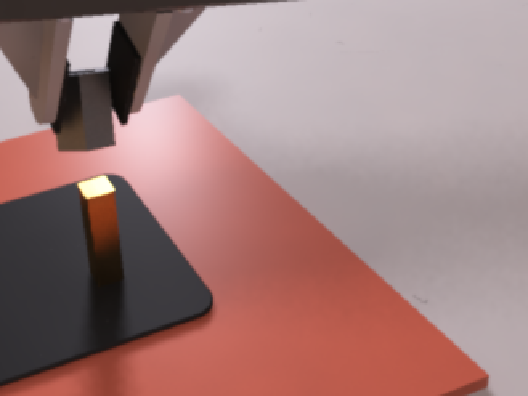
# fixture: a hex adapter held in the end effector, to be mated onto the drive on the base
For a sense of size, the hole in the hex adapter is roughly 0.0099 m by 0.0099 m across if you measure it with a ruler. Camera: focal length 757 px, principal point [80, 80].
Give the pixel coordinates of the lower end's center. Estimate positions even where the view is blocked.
[86, 145]
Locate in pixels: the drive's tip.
[95, 186]
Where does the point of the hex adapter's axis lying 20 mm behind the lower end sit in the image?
[80, 83]
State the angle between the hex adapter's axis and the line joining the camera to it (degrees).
80°
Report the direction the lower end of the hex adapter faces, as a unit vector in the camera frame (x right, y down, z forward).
[0.10, 0.99, 0.09]
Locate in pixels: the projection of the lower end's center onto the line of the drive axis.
[91, 152]
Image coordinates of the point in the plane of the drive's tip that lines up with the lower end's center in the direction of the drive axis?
[91, 180]
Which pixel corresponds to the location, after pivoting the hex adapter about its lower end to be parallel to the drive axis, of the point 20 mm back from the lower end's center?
[79, 90]
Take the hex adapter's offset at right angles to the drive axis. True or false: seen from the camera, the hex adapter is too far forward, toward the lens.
False
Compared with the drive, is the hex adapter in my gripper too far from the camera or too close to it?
It's too far from the camera.
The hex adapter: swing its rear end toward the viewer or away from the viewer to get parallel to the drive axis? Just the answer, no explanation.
Toward
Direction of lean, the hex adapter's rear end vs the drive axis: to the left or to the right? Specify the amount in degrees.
Right, 2°
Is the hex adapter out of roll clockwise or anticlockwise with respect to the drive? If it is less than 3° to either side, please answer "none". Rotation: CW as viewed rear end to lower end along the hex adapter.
Clockwise
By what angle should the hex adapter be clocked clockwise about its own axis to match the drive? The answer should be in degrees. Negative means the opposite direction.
-17
